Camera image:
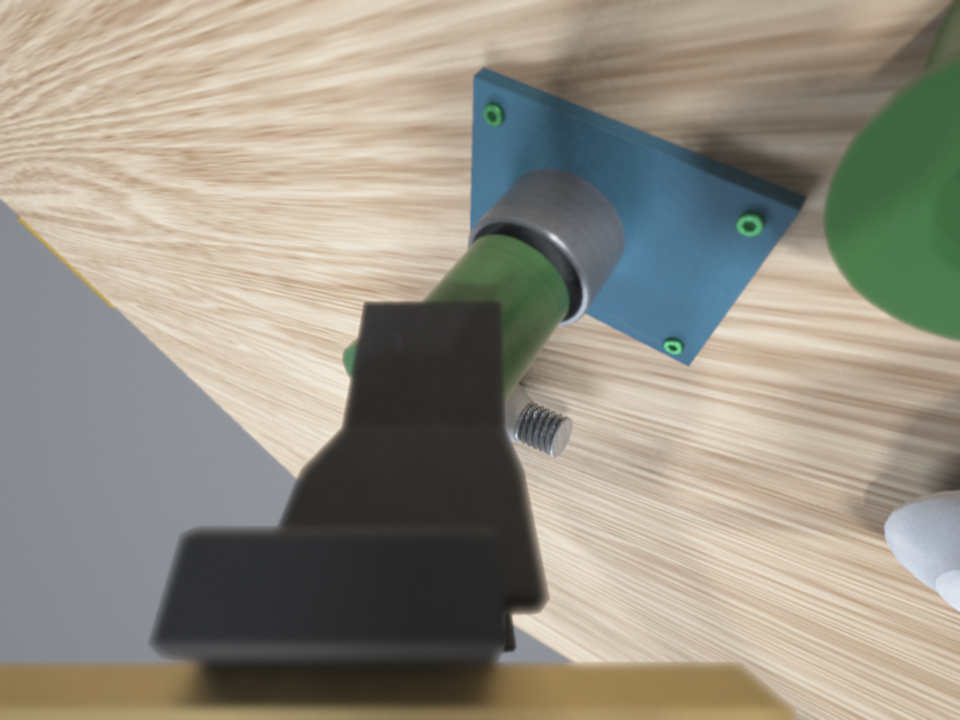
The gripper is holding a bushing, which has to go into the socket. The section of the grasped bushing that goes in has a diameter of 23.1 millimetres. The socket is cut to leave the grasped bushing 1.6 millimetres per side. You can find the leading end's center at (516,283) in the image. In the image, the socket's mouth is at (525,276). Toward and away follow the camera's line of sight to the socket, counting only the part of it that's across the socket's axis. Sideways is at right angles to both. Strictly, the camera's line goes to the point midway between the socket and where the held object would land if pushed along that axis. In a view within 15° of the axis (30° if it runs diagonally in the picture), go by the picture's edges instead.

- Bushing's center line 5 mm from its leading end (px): (503,299)
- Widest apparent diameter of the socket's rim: 129 px
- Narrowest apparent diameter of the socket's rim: 78 px
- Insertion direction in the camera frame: [0.54, -0.71, 0.45]
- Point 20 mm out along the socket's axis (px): (471,344)
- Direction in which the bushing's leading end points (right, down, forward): [0.54, -0.71, 0.45]
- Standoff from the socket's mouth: 4.1 mm
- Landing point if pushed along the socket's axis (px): (527,269)
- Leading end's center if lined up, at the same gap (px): (514,289)
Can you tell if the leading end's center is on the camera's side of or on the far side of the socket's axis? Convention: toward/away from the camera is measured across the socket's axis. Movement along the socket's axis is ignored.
Camera's side
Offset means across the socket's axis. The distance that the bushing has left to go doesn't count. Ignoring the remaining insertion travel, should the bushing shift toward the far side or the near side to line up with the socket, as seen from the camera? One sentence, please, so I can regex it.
It should shift toward the far side.
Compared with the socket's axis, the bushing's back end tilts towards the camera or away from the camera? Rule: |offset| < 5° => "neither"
neither
